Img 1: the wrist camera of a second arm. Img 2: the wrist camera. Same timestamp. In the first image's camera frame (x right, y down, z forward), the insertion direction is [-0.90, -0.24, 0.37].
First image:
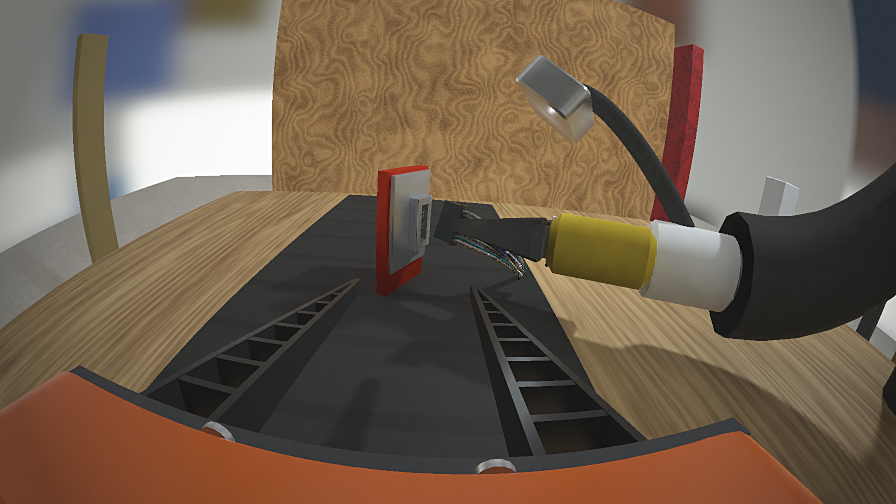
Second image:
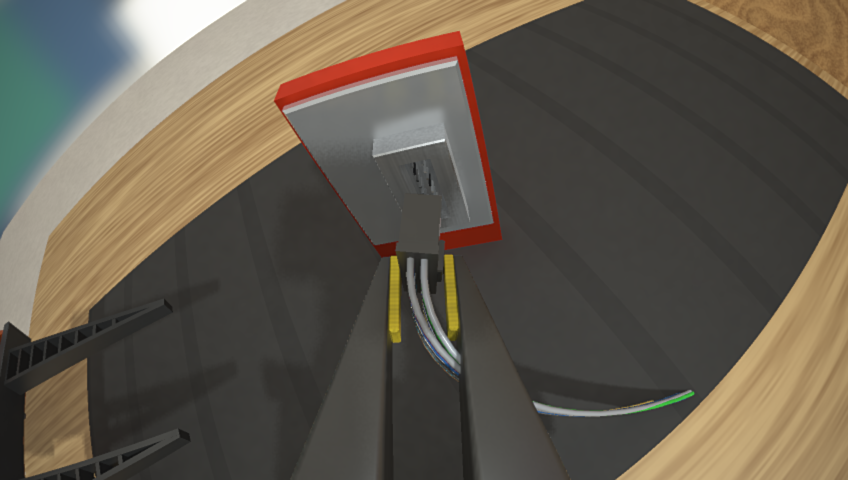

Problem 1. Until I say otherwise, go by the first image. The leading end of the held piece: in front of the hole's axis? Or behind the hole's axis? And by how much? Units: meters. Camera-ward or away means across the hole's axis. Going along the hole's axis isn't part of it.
0.0017 m in front
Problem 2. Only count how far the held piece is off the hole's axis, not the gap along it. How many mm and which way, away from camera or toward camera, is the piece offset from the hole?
1.7 mm toward the camera.
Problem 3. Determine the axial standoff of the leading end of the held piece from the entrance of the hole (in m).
0.0142
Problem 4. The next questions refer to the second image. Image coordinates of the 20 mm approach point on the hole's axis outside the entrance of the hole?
x=430, y=251
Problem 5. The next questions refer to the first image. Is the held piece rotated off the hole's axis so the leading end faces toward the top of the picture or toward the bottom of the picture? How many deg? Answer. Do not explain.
9° up
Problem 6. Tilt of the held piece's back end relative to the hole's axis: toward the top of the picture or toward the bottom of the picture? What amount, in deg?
9° down
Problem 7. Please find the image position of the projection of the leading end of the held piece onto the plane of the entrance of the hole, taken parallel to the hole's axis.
x=424, y=215
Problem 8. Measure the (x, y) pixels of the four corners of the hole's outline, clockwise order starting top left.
x=422, y=205, x=428, y=203, x=425, y=239, x=419, y=242
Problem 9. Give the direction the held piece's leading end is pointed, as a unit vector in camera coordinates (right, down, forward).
[-0.80, -0.38, 0.46]
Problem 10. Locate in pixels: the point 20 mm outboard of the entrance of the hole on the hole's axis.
x=448, y=228
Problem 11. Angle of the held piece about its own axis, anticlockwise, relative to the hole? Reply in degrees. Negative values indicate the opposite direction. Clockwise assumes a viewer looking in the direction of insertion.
-14
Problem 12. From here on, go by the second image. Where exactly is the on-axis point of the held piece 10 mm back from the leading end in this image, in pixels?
x=420, y=256
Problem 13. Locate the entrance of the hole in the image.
x=426, y=193
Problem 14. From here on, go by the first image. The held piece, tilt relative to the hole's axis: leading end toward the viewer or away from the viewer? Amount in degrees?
7° away
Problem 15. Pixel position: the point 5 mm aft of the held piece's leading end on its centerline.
x=447, y=221
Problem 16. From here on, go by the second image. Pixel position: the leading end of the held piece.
x=424, y=221
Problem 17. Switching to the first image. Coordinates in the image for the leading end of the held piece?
x=442, y=218
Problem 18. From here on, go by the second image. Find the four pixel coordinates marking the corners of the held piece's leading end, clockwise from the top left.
x=405, y=192, x=442, y=194, x=439, y=244, x=410, y=241
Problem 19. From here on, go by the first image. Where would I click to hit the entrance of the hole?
x=424, y=222
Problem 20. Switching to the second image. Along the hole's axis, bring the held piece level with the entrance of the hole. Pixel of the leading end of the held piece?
x=422, y=180
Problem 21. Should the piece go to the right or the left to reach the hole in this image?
The right
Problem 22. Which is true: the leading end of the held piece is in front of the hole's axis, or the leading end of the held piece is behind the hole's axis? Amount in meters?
0.0058 m in front
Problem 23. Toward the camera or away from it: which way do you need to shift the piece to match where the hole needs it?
Away
